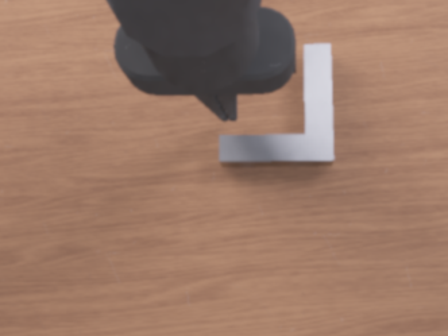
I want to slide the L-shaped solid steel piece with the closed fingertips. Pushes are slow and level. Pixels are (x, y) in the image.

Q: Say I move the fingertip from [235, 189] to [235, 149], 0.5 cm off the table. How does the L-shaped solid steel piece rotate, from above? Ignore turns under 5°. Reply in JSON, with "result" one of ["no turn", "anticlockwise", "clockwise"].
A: {"result": "clockwise"}

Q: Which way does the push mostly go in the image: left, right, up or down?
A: up
